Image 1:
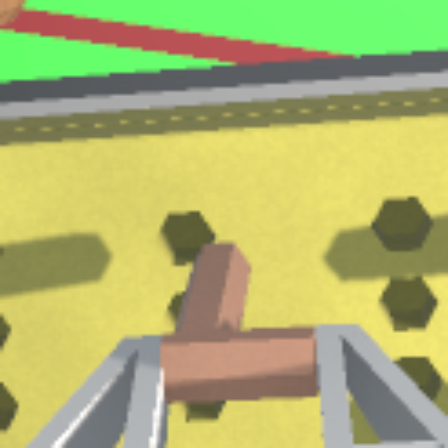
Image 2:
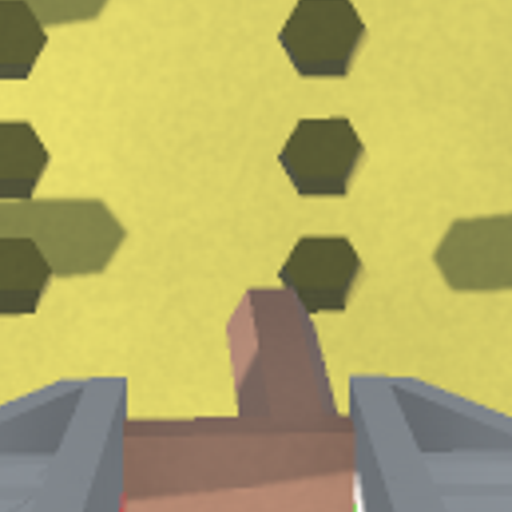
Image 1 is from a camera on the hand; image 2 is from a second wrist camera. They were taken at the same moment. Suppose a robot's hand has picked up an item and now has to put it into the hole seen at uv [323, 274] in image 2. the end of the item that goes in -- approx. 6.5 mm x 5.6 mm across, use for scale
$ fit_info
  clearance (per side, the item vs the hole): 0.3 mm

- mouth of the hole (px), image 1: [185, 238]
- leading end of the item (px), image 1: [221, 267]
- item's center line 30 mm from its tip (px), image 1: [199, 364]
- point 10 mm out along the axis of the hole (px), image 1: [181, 264]
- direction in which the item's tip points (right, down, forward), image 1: [0.11, -0.17, 0.98]
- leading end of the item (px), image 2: [269, 323]
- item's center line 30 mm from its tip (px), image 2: [298, 464]
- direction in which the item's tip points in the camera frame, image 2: [-0.03, -0.28, 0.96]
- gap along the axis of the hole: 12.6 mm
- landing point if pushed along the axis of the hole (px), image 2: [267, 277]
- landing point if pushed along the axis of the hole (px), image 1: [223, 234]
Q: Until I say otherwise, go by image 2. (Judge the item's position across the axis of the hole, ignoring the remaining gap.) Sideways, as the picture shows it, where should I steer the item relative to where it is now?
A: Further right
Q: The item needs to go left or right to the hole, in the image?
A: Right
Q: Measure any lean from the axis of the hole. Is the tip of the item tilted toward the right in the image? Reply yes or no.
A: no
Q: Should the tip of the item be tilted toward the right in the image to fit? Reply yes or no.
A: yes
